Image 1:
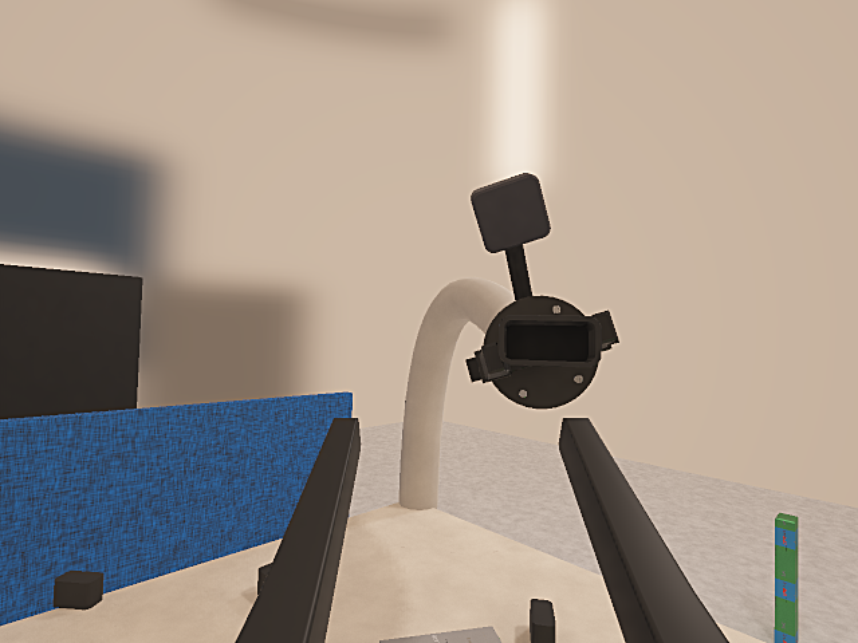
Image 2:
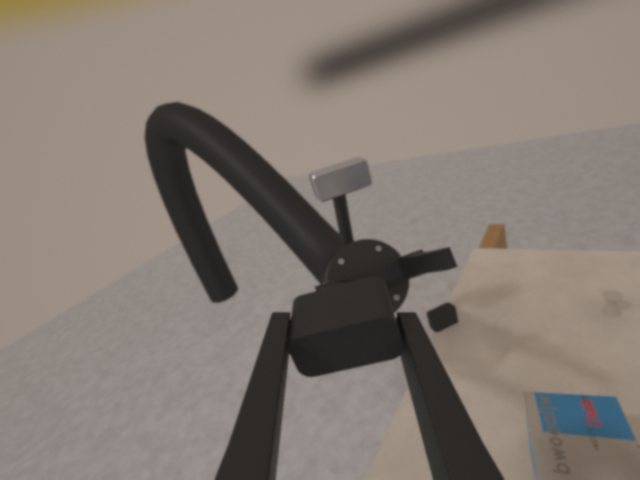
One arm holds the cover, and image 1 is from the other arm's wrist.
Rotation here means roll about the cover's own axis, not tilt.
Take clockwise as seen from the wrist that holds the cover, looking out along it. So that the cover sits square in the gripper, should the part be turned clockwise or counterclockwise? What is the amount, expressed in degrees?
Clockwise, 18°
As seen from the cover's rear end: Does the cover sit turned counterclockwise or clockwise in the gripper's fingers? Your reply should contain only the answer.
Counterclockwise
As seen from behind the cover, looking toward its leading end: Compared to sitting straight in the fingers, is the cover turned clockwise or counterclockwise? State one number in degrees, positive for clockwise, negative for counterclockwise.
-18
